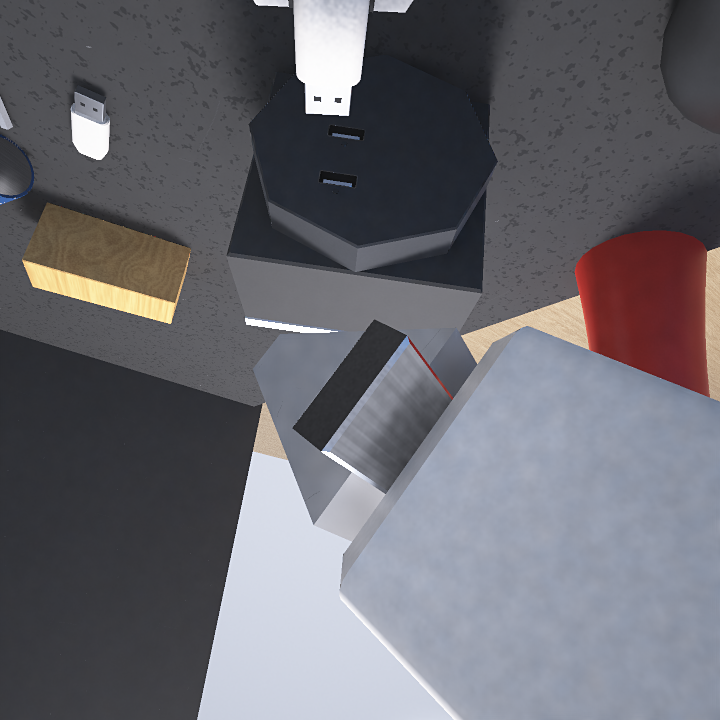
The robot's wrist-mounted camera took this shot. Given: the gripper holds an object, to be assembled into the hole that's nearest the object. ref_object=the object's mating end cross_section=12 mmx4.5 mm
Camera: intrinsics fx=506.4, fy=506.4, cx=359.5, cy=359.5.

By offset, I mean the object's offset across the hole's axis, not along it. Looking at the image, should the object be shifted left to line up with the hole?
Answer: No

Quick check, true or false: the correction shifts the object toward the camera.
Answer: False

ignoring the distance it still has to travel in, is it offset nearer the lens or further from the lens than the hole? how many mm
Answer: nearer the lens, 3.7 mm

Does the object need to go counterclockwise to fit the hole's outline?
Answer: No

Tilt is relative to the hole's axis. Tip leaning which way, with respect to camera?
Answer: Away from the camera.

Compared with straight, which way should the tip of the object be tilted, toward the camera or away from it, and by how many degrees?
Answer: Toward the camera, 7°
